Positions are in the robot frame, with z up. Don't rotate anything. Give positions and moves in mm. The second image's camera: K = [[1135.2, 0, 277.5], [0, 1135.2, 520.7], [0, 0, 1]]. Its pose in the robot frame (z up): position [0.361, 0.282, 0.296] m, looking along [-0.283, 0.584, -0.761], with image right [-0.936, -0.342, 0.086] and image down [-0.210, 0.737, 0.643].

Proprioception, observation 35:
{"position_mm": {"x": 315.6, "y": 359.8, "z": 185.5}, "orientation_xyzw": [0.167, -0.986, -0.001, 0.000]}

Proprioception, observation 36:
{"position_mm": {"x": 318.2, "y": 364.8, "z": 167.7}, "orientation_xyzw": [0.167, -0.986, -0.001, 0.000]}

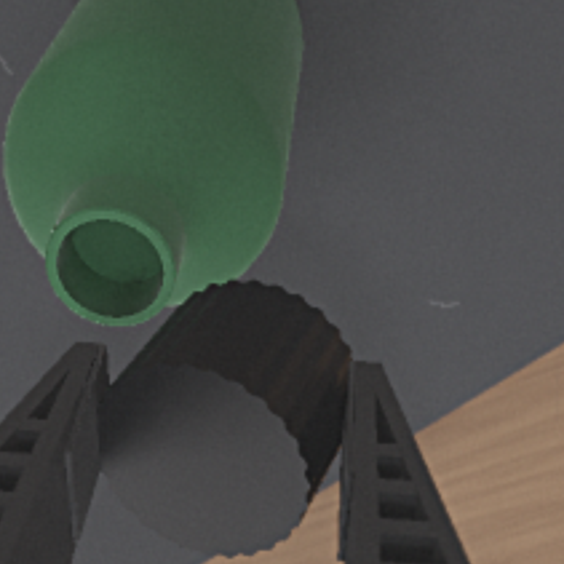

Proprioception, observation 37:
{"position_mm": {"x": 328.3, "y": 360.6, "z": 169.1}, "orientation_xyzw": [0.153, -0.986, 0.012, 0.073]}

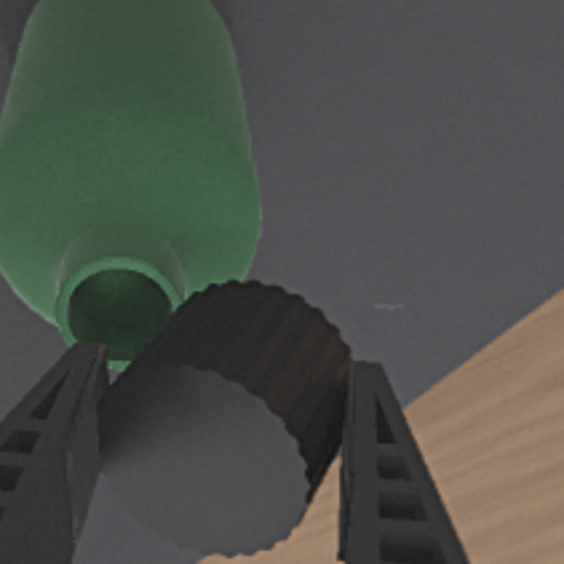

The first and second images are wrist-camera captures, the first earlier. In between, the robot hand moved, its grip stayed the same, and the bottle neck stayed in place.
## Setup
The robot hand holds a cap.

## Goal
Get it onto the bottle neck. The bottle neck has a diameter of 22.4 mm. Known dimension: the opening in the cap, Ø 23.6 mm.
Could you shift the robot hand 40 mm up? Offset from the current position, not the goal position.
{"x": 0.0, "y": 0.0, "z": 40.0}

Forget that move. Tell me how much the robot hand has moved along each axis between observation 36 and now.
{"x": 10.1, "y": -4.2, "z": 1.4}
